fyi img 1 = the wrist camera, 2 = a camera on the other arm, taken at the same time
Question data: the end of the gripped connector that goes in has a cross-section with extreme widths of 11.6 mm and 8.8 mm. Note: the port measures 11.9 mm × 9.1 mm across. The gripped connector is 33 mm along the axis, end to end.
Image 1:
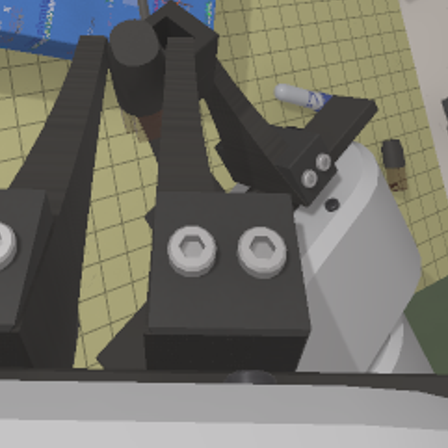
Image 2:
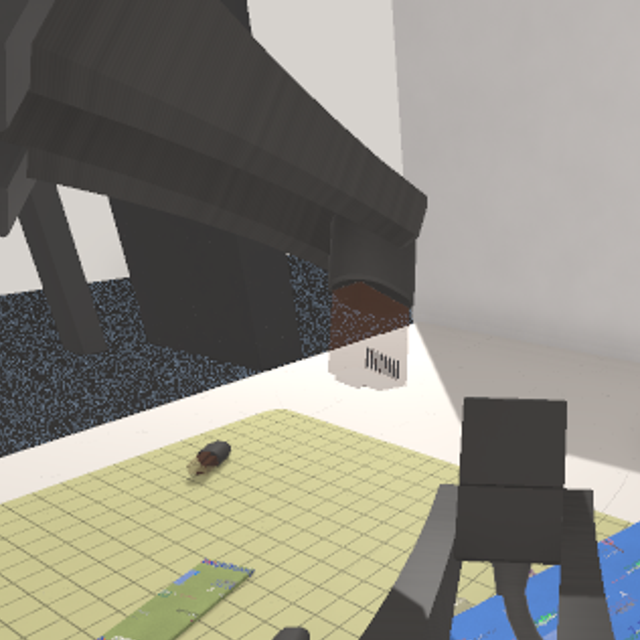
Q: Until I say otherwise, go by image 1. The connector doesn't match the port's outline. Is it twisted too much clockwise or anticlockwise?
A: clockwise
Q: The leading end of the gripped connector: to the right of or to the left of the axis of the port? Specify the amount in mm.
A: left, 8 mm
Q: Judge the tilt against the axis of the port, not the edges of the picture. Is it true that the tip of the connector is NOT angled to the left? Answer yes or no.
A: yes
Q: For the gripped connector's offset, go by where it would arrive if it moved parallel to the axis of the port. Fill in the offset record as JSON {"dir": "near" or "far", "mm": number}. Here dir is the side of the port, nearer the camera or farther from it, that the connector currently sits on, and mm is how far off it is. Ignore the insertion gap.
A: {"dir": "near", "mm": 28}
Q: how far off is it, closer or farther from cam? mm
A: closer, 28 mm
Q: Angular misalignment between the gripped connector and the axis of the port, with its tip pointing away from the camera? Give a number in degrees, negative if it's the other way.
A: 1
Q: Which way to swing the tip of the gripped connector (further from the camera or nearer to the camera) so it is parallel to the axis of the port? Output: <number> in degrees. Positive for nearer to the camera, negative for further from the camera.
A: 1
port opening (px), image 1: (172, 33)
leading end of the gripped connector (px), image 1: (145, 120)
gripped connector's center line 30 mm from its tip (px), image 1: (135, 51)
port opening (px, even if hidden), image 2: (519, 411)
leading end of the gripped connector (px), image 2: (368, 379)
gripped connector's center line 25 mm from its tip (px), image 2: (374, 246)
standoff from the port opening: 1 mm
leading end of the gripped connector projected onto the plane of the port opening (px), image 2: (368, 384)
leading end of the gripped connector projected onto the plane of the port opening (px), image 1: (145, 121)
